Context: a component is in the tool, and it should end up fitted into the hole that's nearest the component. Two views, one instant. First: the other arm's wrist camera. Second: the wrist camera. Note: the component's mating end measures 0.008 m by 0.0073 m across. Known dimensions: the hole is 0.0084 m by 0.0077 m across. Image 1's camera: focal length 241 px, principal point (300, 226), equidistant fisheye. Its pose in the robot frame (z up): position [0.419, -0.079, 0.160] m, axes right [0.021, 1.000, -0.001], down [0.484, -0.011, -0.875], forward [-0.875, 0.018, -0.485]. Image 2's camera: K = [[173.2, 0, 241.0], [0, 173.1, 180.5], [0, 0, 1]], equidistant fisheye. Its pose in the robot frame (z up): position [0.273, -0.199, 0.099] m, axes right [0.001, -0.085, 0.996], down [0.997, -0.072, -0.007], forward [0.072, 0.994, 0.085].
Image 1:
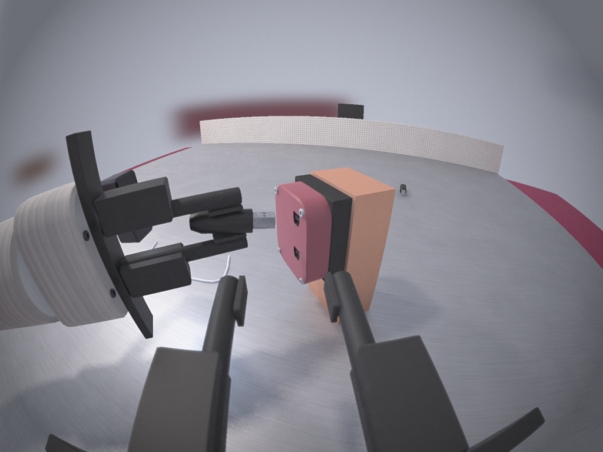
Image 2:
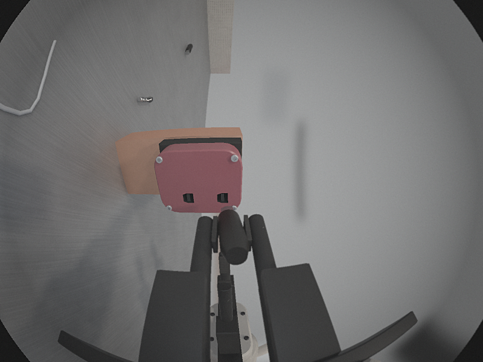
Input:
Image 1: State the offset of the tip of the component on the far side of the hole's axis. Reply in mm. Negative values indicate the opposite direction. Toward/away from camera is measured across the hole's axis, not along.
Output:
-3
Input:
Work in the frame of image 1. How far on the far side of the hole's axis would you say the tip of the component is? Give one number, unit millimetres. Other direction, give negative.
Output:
-3
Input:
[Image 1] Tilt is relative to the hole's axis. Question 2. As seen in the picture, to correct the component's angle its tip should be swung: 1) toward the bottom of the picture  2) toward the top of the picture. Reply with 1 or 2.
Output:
2
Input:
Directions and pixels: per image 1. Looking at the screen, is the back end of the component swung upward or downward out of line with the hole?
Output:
upward
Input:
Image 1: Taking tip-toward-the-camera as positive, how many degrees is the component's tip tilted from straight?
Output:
12 degrees
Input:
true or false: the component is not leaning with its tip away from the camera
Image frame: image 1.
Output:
true
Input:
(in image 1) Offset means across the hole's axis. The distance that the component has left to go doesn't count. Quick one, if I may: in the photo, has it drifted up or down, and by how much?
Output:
Up, 2 mm
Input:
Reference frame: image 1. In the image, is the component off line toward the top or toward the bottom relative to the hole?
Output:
Toward the top
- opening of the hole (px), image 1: (296, 219)
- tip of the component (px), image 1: (274, 220)
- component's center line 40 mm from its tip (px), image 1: (202, 221)
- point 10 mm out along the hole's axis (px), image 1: (280, 222)
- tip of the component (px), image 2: (226, 211)
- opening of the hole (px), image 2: (222, 198)
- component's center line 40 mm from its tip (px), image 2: (234, 247)
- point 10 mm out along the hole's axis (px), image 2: (222, 206)
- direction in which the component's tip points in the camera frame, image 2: [-0.16, -0.23, 0.96]
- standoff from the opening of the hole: 14 mm
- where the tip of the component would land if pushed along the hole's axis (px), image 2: (226, 199)
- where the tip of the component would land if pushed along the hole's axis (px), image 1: (297, 215)
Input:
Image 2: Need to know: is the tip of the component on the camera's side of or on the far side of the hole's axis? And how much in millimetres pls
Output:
far side, 1 mm
